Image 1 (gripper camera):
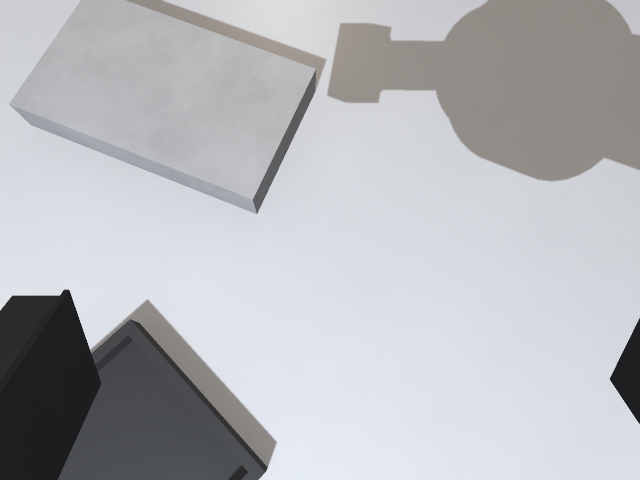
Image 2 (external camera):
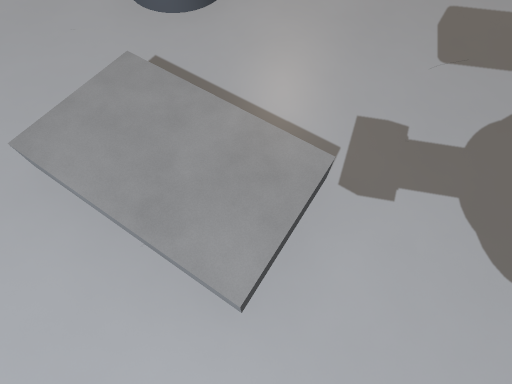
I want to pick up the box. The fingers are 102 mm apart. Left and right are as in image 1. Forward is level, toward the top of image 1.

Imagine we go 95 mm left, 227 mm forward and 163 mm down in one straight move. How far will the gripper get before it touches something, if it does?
All the way
